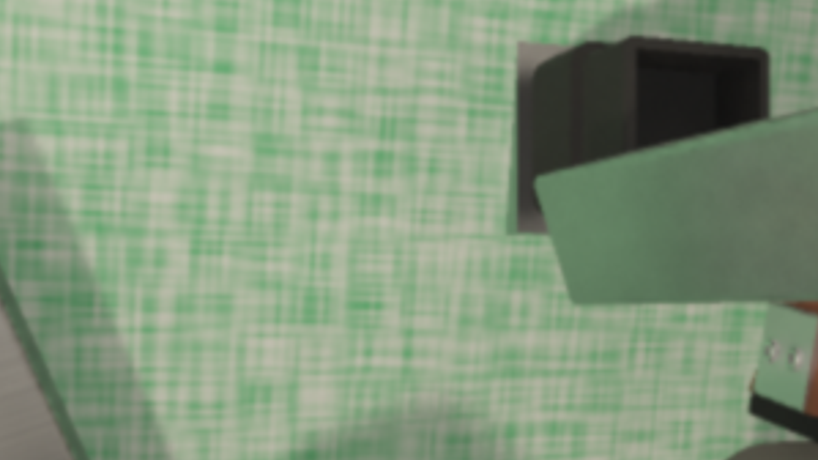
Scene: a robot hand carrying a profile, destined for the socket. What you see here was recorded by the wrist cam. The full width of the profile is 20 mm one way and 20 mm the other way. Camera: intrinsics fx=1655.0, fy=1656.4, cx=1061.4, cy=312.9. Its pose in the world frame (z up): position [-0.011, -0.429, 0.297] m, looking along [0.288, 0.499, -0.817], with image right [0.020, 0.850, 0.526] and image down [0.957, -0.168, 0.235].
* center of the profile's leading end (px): [615, 225]
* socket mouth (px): [699, 118]
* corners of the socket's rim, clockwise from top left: [636, 47], [760, 58], [760, 185], [636, 179]
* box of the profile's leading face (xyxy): [532, 144, 694, 308]
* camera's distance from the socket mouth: 26.8 cm
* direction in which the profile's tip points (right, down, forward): [-0.56, 0.00, 0.83]
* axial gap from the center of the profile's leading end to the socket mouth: 3.8 mm
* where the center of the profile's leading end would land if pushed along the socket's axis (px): [608, 226]
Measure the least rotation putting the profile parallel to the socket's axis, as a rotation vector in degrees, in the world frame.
[2, 0, 0]
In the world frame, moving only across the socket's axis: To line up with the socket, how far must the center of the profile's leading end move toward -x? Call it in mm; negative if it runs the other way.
14.2
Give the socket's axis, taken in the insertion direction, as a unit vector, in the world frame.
[0.23, -0.04, -0.97]
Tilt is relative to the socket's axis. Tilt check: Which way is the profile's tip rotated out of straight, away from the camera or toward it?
The tip is rotated 2° toward the camera.
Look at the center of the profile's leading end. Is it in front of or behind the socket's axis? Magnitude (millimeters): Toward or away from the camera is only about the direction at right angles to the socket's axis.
in front, 18.4 mm
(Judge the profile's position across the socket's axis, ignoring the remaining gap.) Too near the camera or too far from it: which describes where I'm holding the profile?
Too near the camera.
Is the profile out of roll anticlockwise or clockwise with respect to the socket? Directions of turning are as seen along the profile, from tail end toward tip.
anticlockwise
